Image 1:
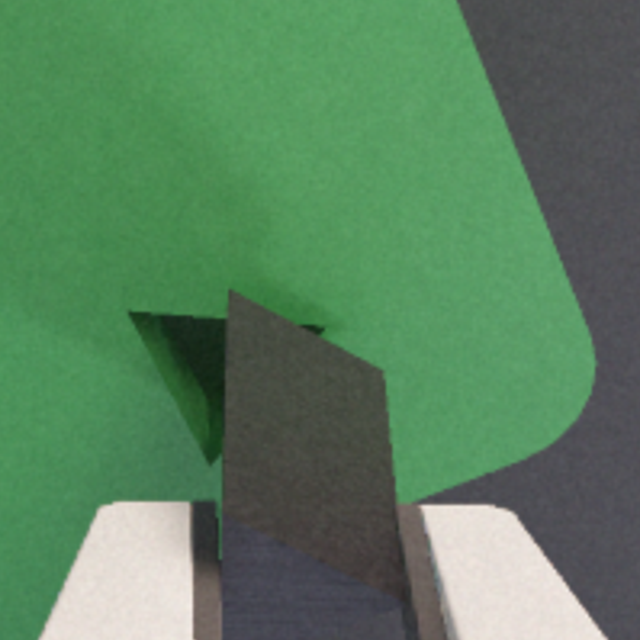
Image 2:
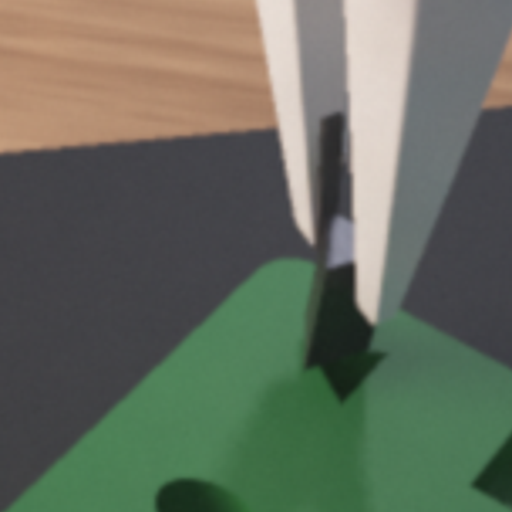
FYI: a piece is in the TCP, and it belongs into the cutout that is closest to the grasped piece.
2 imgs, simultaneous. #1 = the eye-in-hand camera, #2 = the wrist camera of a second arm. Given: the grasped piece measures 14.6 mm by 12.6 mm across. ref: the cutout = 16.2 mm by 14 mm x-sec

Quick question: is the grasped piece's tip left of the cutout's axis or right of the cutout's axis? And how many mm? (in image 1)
5 mm right

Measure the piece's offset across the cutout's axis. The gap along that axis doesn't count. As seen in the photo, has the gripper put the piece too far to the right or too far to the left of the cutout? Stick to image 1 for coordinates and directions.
It has put it too far to the right.

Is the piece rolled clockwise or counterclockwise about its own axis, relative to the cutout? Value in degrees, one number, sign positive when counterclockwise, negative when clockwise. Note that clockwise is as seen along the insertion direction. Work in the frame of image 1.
-26

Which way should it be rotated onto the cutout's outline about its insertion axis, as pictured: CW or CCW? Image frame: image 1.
CCW

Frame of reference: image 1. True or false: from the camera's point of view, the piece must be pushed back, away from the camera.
True

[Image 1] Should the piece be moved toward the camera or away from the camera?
away from the camera

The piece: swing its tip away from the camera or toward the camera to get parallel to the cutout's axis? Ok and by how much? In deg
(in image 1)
5 deg away
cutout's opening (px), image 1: (221, 369)
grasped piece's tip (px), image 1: (278, 367)
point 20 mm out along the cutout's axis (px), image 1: (228, 504)
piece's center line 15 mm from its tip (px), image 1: (280, 483)
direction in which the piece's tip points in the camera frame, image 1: [0.02, -0.56, 0.83]
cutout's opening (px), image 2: (345, 367)
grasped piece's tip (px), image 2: (326, 344)
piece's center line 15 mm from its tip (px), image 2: (339, 290)
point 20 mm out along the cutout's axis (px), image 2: (352, 295)
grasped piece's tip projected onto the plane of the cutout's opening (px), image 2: (325, 355)
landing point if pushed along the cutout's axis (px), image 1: (276, 348)

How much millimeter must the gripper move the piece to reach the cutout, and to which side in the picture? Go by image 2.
4 mm to the right

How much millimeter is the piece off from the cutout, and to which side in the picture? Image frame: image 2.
4 mm to the left

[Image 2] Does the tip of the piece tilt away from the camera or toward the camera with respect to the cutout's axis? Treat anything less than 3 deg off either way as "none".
none
